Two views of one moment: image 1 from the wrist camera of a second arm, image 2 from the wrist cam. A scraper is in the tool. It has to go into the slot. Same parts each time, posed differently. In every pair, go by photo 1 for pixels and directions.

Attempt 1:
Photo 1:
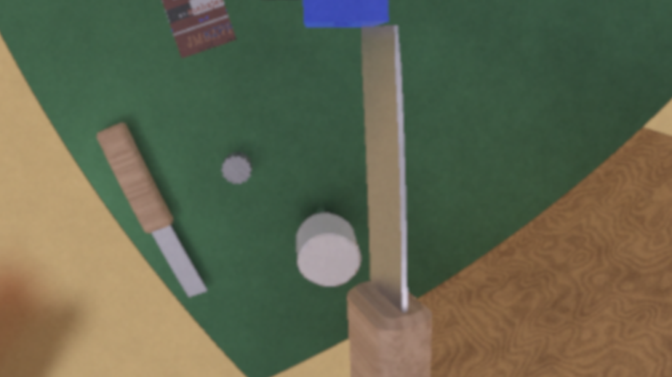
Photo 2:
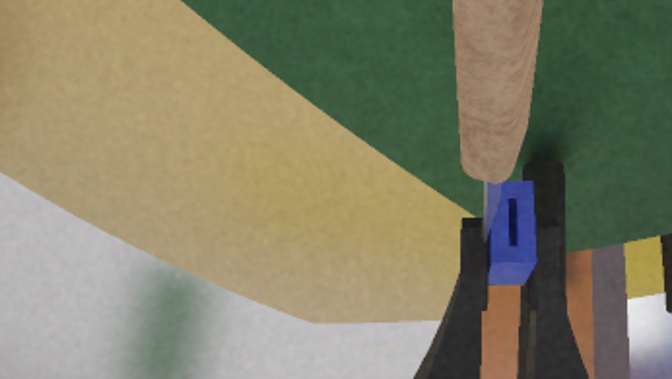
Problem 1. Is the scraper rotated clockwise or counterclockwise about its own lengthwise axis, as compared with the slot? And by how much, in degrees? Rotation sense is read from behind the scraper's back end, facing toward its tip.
clockwise, 19 deg

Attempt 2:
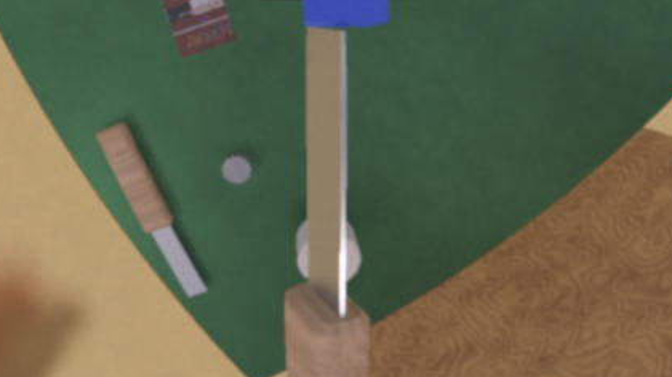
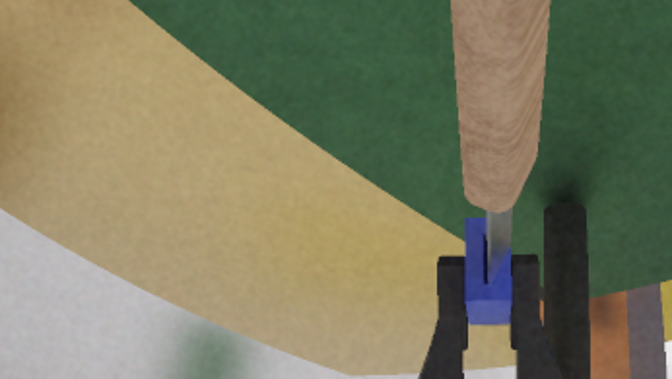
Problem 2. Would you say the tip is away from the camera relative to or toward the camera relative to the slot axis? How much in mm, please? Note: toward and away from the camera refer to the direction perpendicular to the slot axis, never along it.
toward, 3.6 mm
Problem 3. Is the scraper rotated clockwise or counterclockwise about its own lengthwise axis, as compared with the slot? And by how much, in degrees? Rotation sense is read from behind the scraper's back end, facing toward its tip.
clockwise, 25 deg

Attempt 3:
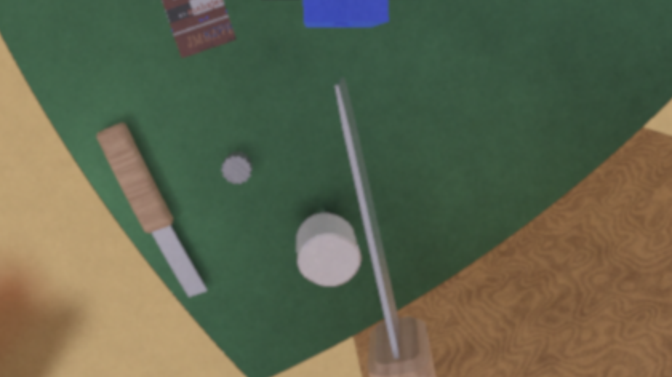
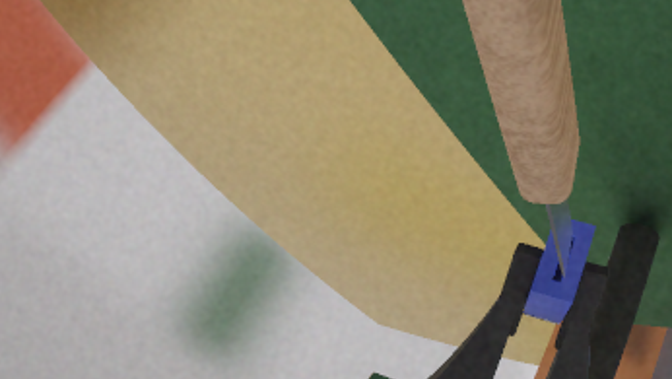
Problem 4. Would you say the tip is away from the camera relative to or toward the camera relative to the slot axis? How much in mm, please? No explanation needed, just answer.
toward, 2.3 mm
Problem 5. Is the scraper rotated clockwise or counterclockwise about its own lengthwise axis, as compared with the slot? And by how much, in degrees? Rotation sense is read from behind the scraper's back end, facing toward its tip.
counterclockwise, 7 deg

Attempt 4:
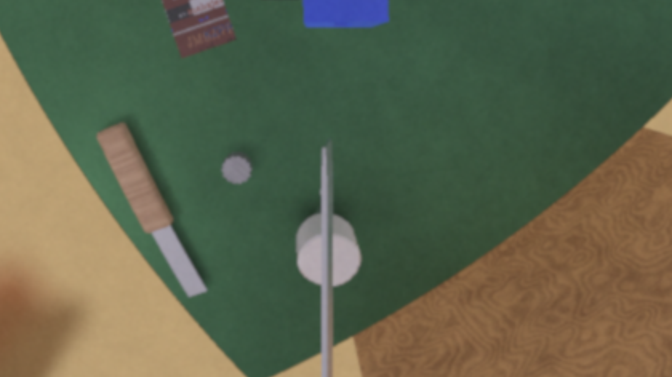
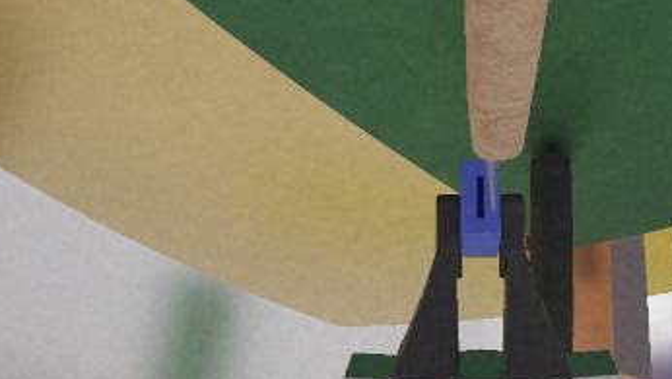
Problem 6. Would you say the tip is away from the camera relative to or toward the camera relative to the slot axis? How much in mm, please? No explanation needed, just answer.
toward, 5.6 mm
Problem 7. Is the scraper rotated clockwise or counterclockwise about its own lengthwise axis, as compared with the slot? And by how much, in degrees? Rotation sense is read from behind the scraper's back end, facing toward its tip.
counterclockwise, 5 deg
